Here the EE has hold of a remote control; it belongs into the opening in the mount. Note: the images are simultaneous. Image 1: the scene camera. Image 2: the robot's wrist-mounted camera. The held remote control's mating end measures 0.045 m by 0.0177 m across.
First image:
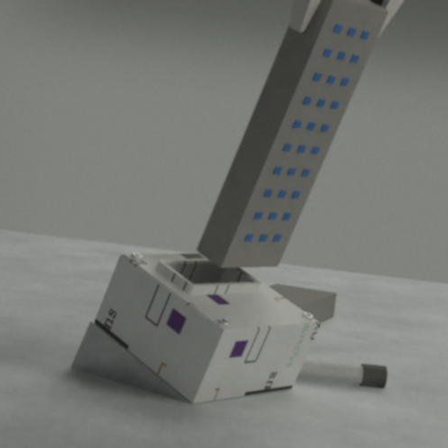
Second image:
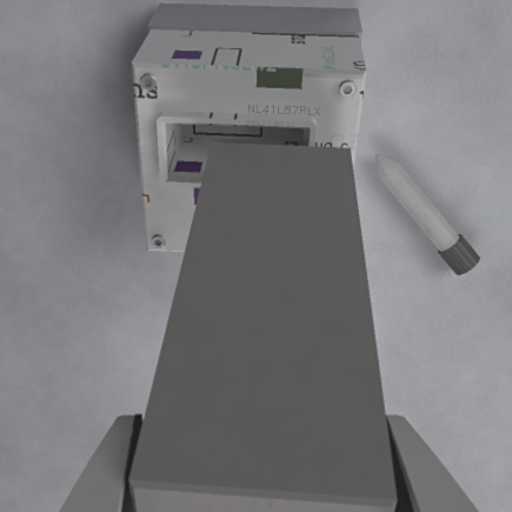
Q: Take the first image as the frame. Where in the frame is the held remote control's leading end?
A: [237, 259]
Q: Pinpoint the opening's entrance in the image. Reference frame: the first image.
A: [211, 271]
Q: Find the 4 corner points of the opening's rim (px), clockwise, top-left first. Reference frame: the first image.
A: [164, 262], [228, 261], [255, 281], [193, 283]
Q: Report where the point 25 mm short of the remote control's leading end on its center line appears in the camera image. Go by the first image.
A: [256, 214]
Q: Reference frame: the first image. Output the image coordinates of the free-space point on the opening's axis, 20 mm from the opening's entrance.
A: [226, 235]
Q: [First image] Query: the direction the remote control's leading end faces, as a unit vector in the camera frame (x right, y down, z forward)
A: [-0.37, 0.88, 0.29]
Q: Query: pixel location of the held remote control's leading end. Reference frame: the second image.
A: [279, 168]
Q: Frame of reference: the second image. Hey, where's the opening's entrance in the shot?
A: [235, 155]
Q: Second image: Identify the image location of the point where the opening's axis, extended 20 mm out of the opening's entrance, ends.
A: [230, 182]
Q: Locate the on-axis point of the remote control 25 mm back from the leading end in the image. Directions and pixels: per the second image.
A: [277, 205]
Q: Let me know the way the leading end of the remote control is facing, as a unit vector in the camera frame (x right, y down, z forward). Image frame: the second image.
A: [0.09, -0.61, 0.79]
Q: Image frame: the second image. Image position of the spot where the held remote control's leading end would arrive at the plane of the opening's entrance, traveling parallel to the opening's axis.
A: [279, 159]
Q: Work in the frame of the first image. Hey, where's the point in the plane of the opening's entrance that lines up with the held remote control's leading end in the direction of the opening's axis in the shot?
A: [232, 272]
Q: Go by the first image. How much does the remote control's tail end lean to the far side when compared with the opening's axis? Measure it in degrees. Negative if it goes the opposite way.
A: 0
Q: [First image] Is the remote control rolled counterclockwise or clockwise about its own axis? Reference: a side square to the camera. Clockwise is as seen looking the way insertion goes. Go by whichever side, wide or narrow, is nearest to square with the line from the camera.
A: clockwise
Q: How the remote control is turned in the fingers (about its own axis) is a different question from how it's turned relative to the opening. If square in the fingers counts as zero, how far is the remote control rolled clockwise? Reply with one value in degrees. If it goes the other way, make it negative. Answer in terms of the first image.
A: 0
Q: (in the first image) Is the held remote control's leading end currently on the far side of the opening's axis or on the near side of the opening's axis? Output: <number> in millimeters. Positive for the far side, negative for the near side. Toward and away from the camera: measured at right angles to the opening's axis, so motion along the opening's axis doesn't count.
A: 11.9
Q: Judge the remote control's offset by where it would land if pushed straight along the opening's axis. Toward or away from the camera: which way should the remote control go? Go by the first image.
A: Toward the camera
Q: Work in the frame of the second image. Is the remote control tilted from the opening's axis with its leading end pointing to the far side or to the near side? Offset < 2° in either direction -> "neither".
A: neither
